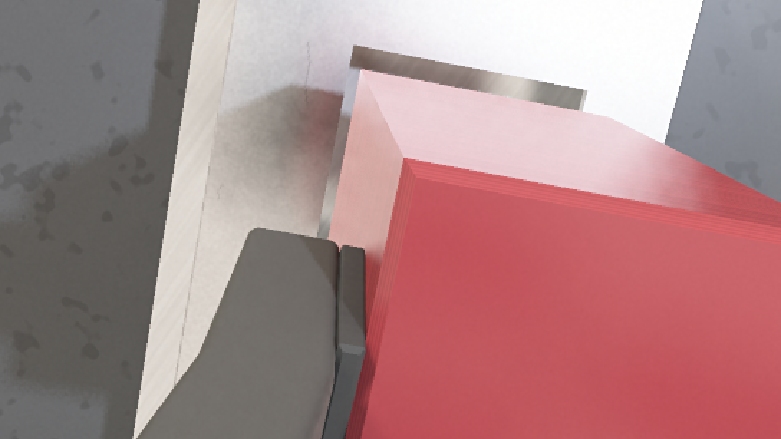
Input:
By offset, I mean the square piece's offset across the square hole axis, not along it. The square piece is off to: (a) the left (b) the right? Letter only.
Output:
a
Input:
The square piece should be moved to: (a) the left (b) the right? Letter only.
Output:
b
